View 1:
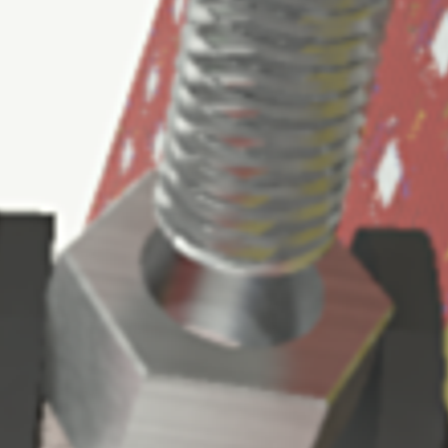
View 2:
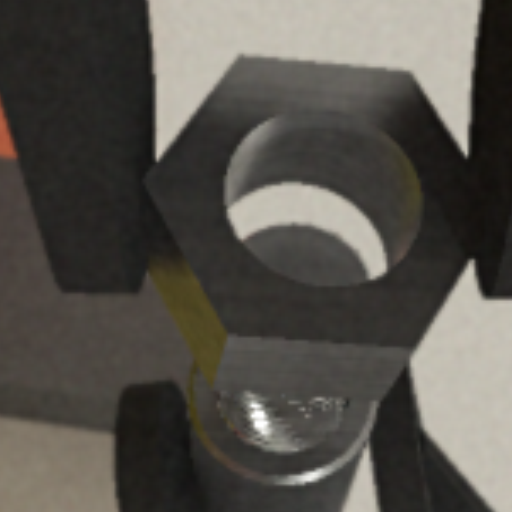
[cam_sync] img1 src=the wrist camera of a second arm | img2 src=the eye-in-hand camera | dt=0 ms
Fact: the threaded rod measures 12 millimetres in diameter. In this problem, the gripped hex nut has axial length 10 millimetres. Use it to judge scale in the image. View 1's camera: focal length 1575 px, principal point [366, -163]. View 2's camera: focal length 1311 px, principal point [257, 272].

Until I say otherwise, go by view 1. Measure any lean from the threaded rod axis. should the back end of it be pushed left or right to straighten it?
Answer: right
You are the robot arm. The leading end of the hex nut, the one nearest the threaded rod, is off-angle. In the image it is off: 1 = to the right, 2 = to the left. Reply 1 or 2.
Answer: 1
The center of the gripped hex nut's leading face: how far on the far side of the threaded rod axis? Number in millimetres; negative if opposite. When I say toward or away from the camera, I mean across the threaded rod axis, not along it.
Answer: 0.1
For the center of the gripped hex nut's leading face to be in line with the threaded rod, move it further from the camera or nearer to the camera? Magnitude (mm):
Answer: nearer, 0.1 mm
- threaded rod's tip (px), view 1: [245, 215]
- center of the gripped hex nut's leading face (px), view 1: [233, 276]
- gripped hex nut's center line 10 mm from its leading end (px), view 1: [192, 390]
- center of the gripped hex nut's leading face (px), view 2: [298, 263]
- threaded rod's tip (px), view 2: [294, 293]
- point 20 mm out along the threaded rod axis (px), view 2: [311, 158]
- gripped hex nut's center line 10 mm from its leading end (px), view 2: [323, 196]
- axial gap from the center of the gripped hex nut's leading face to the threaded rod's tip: 5.0 mm
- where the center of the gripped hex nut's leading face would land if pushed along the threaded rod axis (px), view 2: [294, 291]
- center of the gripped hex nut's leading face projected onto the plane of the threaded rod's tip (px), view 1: [246, 214]
